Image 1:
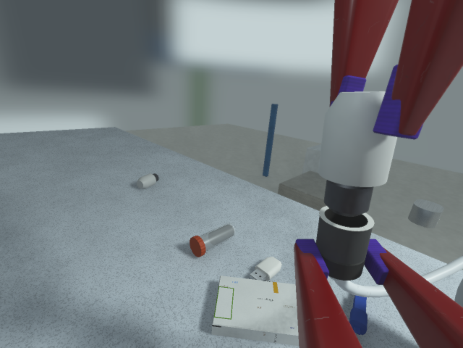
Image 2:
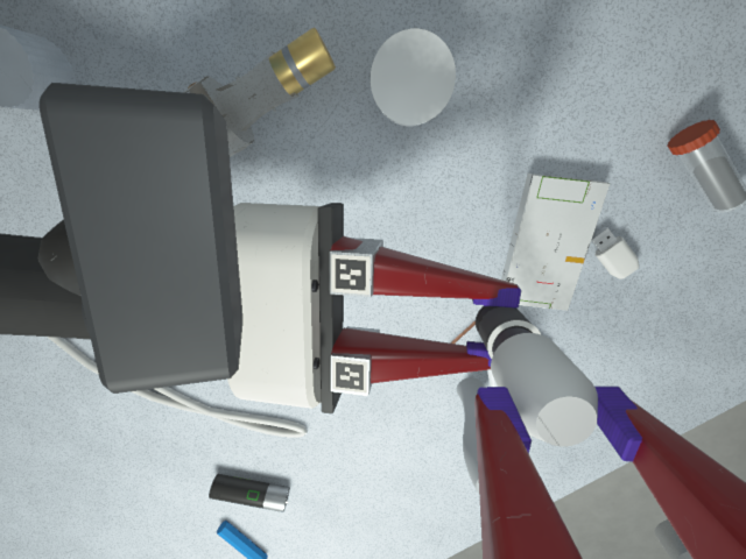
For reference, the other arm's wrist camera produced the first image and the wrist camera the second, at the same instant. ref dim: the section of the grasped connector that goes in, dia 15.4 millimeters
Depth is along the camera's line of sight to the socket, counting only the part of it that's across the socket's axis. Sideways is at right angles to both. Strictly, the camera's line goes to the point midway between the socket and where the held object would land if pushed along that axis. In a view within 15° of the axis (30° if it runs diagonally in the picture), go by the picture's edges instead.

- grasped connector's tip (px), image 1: [344, 209]
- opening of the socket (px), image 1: [345, 216]
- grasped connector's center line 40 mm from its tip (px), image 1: [363, 98]
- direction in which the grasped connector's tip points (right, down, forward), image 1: [0.02, 0.94, 0.35]
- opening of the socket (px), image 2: [514, 345]
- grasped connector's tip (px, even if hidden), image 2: [512, 344]
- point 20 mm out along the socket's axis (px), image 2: [535, 373]
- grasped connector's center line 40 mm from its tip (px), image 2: [562, 417]
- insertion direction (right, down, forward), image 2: [0.06, -0.27, 0.96]
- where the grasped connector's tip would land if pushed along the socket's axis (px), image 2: [508, 338]
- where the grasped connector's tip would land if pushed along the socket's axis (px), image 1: [342, 220]
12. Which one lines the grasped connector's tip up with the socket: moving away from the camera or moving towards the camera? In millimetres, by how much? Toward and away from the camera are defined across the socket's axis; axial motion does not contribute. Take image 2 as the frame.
away, 3.6 mm
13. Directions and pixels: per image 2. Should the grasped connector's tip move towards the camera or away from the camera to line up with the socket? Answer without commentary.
away
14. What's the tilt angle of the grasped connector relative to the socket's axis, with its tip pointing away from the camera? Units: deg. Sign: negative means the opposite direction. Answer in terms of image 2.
0
